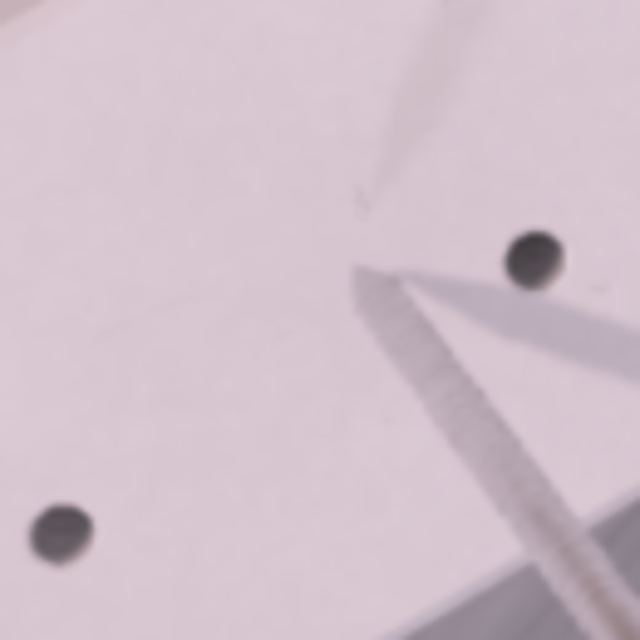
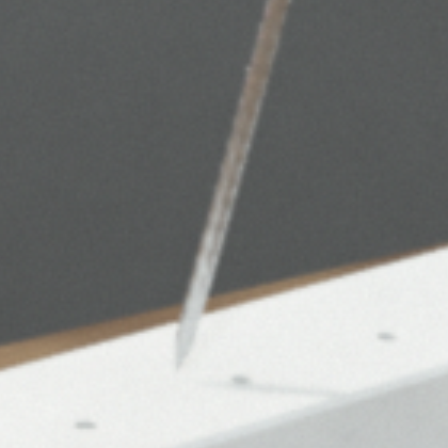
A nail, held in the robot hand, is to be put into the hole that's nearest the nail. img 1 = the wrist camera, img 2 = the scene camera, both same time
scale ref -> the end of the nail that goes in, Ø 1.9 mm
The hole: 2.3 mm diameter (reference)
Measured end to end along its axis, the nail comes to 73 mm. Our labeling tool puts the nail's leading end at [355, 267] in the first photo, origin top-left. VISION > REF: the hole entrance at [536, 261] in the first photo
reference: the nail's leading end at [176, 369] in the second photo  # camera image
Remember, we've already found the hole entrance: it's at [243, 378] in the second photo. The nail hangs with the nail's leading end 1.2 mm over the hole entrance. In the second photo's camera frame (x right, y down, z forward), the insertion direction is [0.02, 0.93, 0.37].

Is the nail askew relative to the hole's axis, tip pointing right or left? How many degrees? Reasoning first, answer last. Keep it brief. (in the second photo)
Tip at [176, 369]
30 mm back along its center line: [252, 93]
If it were straight, that would be at [176, 72]
The difference has a component of 75.9 px right
At about 10.72 px/mm, that's 75.9 / 10.72 = 7.1 mm
Its tail end leans asin(7.1 / 30) = 14° that way, so its tip points left
Final answer: left, 14 deg
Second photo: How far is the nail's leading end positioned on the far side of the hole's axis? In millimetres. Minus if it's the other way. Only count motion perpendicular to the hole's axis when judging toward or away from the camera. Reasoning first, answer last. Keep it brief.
The second photo: tip at [176, 369], hole at [243, 378]
The first photo: tip at [355, 267], hole at [536, 261]
Let g be the gap along the axis, d the offset away from the second photo's camera, and s the offset to the right in the second photo
s ≈ -6.5 mm
In the second photo it looks 0.8 mm out along the axis: 0.93 g + 0.36 d = 0.8
In the first photo it looks -2.5 mm out along the axis: 0.25 g - 0.81 d + 0.53 s = -2.5
Solving: g = 1.2 mm, d = -0.8 mm
Final answer: -0.8
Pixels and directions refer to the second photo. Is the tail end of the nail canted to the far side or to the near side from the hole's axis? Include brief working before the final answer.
If it were straight, the nail would be seen about 69° from end-on
It's seen about 62° from end-on
Its tail end leans 69 - 62 = 7° to the near side, so its tip points to the far side
Final answer: near side
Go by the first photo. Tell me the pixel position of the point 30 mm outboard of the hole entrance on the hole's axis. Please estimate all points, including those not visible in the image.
[635, 491]
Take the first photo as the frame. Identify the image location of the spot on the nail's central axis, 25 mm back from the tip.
[574, 565]
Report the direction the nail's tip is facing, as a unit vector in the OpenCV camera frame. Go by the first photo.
[-0.44, -0.25, 0.86]
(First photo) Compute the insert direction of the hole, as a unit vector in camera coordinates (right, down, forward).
[-0.25, -0.10, 0.96]
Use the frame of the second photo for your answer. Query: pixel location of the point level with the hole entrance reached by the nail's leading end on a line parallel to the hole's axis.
[176, 381]
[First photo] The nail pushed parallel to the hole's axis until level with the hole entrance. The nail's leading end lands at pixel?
[352, 259]
